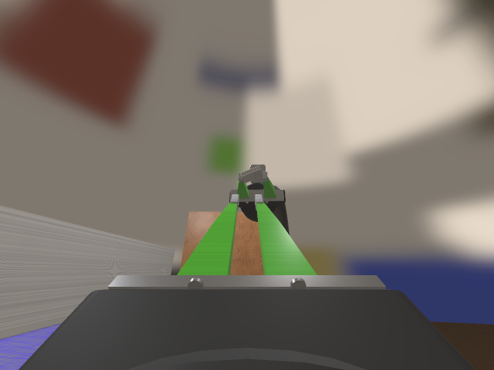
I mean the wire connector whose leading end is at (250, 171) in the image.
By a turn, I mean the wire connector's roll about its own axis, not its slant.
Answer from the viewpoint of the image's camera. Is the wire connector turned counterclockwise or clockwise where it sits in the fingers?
Counterclockwise

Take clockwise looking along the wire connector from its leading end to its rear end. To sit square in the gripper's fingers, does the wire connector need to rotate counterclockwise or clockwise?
Clockwise

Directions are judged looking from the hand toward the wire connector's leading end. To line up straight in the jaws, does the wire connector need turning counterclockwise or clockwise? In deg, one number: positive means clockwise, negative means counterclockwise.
-20
